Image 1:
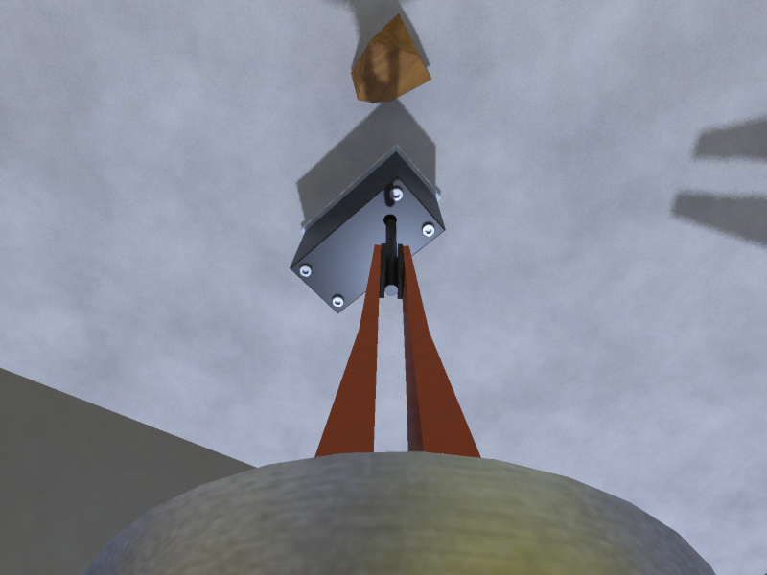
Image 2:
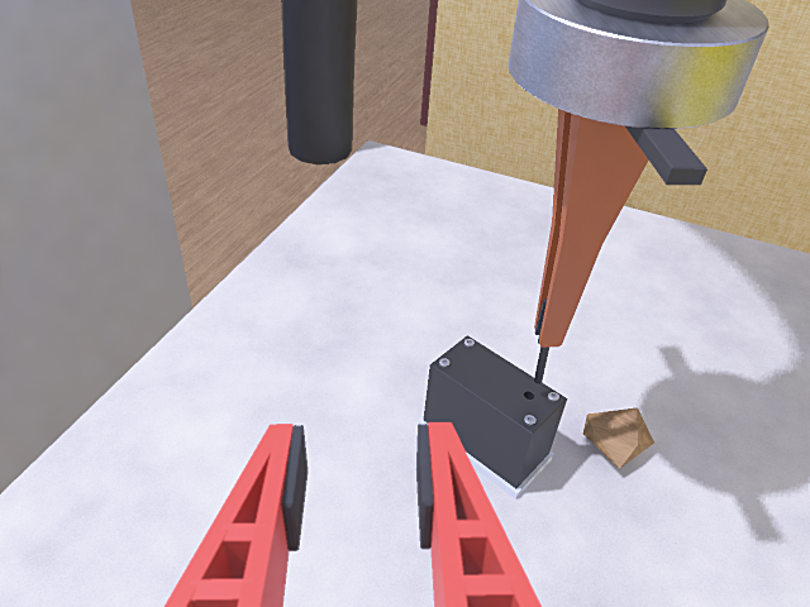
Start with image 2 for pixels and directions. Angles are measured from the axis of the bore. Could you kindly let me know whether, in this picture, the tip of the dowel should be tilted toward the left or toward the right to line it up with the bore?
The tip should be tilted toward the left.
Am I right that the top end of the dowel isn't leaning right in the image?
Yes
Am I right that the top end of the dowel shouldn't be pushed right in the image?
No
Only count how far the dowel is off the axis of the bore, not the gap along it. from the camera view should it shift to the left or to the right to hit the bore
to the left
